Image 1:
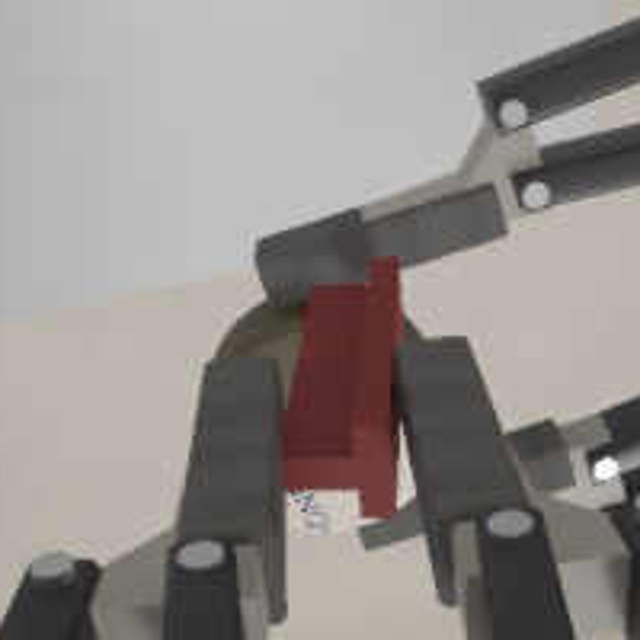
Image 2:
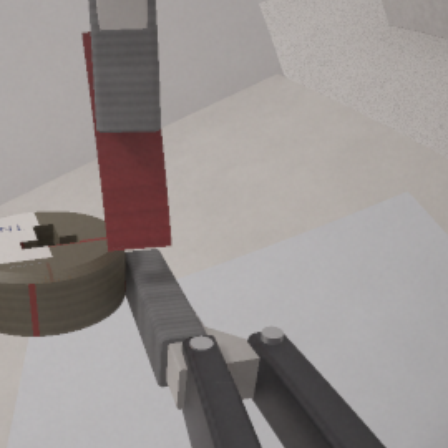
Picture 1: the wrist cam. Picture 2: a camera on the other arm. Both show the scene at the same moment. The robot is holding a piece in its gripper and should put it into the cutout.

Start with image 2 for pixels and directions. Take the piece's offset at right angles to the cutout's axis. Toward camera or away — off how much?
12.9 mm toward the camera.

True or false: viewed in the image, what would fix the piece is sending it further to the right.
False

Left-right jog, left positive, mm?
23.4 mm

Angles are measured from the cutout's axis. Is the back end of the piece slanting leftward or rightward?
It slants leftward.

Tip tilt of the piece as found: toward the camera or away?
As found, the tip is tilted 7.8° toward the camera.

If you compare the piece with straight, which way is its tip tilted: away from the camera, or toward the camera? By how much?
Toward the camera, 7.8 degrees

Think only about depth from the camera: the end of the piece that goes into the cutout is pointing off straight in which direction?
Toward the camera
